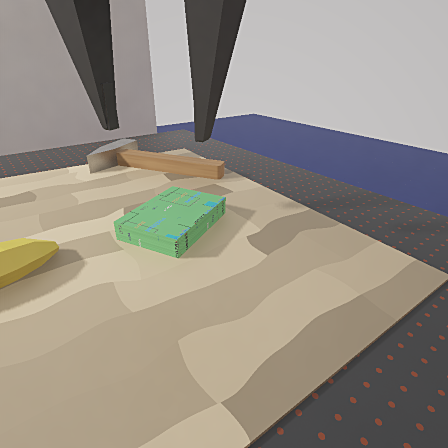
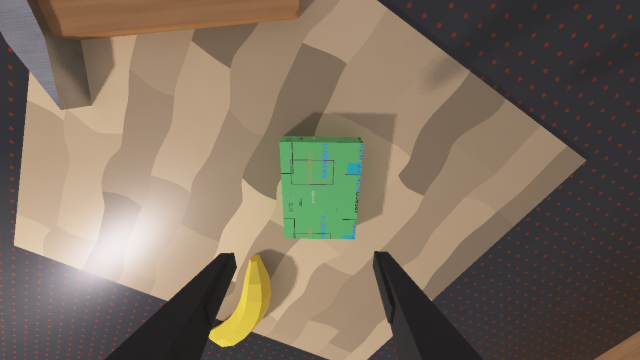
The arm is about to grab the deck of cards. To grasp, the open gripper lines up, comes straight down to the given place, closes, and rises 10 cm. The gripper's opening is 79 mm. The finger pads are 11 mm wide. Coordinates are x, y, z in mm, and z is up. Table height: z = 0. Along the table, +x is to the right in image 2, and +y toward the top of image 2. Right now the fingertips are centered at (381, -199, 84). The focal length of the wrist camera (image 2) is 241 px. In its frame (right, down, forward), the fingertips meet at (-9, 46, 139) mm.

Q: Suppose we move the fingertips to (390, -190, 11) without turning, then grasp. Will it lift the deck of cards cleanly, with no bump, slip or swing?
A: Yes.

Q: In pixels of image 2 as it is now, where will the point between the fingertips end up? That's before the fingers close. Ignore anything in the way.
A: (319, 188)

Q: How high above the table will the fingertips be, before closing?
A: 11 mm

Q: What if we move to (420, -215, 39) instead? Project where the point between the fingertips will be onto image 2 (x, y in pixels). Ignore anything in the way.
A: (358, 233)

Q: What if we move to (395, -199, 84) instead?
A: (328, 259)

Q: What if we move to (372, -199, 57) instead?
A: (293, 230)

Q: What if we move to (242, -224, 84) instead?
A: (80, 290)
